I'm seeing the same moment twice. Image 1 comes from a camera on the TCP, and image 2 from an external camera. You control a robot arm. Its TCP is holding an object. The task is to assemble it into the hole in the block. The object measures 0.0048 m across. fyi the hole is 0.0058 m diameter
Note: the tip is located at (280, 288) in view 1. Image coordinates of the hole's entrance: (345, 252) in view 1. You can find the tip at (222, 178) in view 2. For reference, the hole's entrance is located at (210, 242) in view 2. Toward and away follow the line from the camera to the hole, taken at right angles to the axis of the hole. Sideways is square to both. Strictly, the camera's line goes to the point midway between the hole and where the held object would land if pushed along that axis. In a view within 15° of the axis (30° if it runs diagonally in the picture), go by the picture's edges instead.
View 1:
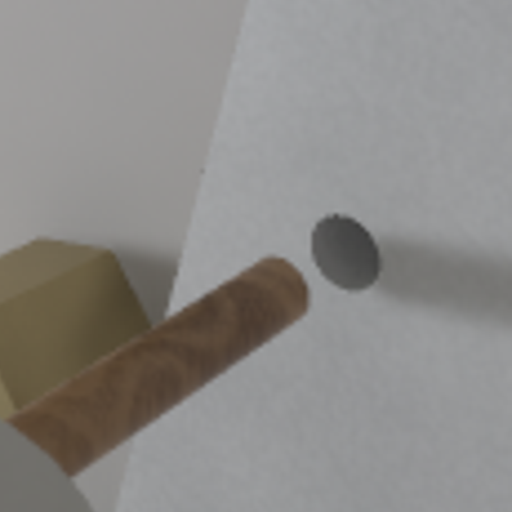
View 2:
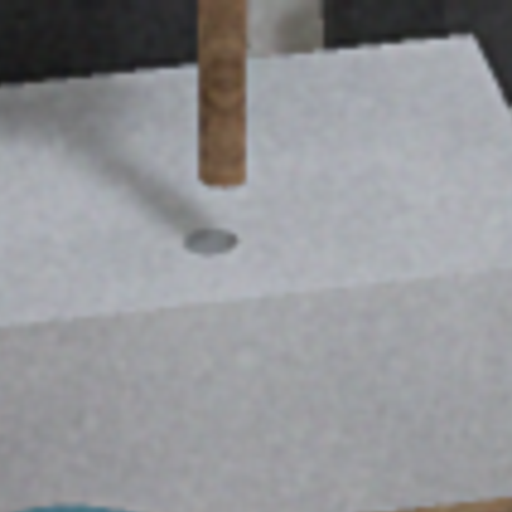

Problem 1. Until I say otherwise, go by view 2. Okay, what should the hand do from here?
Tilt the object's back end 3 deg to the left, pivoting on its tip. Shift the object 2 mm to the left and 1 mm away from the viewer. Then push it straight in.
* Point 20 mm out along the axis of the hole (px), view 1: (212, 332)
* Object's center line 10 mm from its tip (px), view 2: (222, 85)
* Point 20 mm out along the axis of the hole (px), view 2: (199, 57)
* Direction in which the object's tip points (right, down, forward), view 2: [-0.03, 0.80, 0.60]
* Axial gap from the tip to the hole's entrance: 7 mm
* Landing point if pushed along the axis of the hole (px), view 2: (226, 245)
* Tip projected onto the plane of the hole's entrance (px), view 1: (326, 261)

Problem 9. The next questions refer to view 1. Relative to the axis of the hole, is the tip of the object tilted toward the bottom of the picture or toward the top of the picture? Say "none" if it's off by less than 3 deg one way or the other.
none

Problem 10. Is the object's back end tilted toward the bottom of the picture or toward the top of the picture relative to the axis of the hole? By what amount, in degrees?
1 deg down
